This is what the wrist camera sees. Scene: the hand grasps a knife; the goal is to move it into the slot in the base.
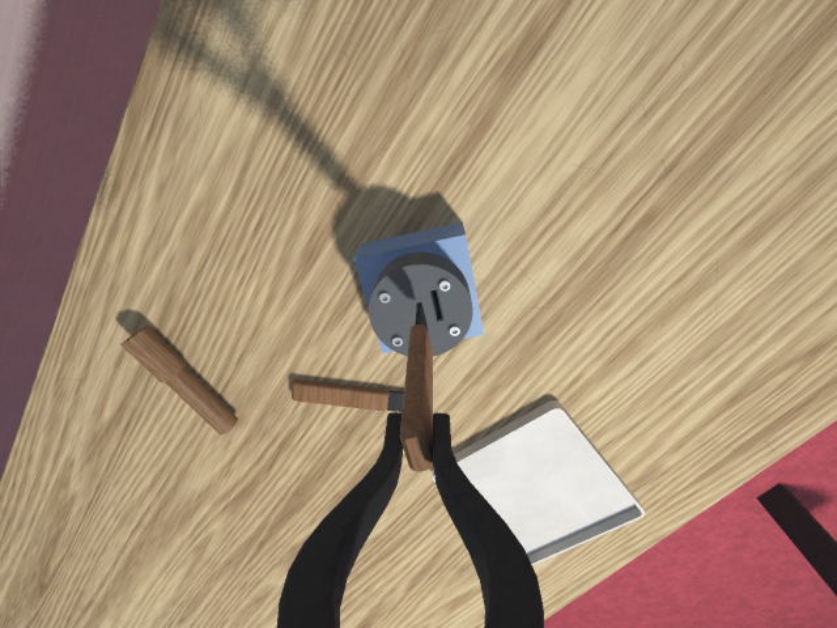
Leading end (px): x=423, y=311
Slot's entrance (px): x=436, y=305
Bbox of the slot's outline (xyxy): [430, 290, 442, 320]
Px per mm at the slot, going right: 1.7
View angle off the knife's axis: 26°
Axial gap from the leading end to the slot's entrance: 12 mm
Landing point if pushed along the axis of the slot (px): x=423, y=302
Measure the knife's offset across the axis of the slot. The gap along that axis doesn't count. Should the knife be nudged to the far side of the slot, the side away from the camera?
Yes
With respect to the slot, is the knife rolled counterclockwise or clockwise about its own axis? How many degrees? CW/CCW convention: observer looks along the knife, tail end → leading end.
0°
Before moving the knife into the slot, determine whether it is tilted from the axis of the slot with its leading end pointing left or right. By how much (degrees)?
0°
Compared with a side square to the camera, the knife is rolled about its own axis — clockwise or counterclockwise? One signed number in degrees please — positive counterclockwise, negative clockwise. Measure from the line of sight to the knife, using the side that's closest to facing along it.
15
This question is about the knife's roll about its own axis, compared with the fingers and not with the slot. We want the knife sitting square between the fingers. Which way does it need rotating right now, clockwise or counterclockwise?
It needs rotating clockwise, by 13°.
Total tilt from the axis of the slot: 0°
